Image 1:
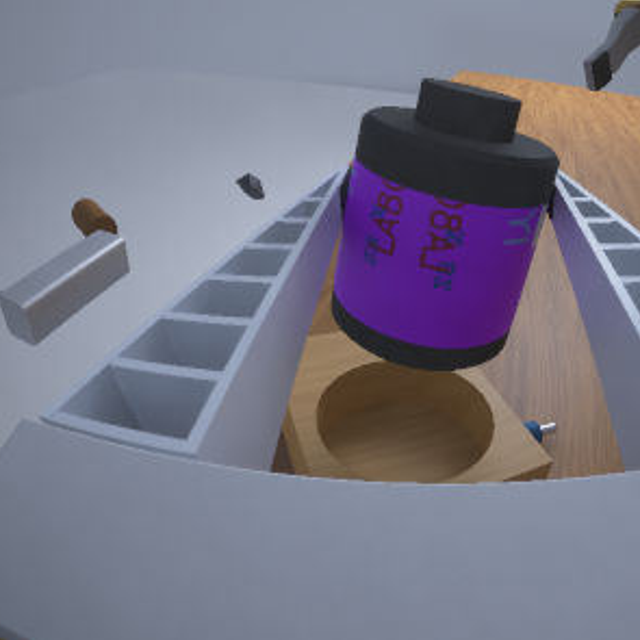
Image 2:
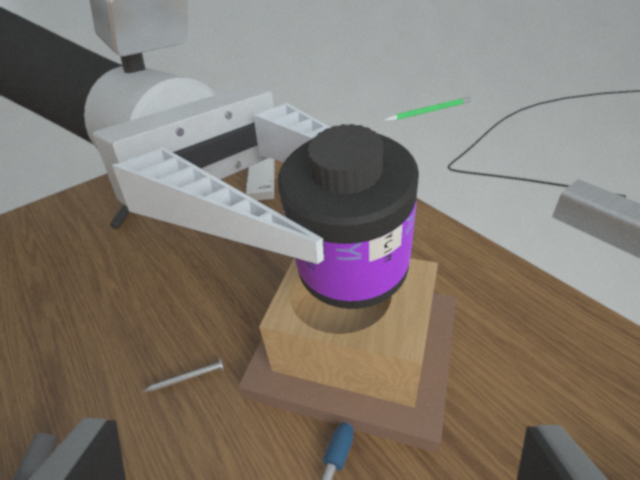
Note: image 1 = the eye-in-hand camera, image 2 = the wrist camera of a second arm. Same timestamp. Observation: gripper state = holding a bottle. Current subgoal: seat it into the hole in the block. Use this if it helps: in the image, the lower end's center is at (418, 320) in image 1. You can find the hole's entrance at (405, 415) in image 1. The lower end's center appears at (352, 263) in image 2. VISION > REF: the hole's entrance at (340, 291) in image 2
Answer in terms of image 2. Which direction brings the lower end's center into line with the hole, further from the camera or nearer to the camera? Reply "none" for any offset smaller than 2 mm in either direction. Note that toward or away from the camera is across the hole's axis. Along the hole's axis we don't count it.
Further
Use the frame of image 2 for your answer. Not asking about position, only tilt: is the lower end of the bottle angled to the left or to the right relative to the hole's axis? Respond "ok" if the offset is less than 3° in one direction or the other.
ok
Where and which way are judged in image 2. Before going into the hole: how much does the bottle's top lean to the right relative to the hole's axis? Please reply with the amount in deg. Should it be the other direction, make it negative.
-1.4
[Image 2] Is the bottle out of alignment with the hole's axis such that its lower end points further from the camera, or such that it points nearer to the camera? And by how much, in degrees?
Further, 7.9°
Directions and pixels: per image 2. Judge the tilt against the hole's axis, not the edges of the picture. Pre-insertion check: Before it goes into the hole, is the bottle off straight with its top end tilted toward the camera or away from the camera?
Its top end is tilted 7.9° toward the camera.
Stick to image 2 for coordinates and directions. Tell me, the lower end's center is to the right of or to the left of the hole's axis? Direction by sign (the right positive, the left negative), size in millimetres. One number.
7.8
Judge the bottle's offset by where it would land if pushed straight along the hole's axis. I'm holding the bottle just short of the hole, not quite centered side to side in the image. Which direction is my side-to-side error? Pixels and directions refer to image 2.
Rightward.
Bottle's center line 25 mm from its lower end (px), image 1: (434, 253)
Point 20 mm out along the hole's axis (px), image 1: (408, 373)
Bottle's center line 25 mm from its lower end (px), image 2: (350, 232)
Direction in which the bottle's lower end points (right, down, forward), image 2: [0.11, 0.63, 0.77]
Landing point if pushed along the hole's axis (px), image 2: (353, 303)
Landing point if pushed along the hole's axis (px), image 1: (412, 392)
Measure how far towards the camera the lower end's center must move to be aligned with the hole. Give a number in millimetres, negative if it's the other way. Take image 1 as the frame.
12.2
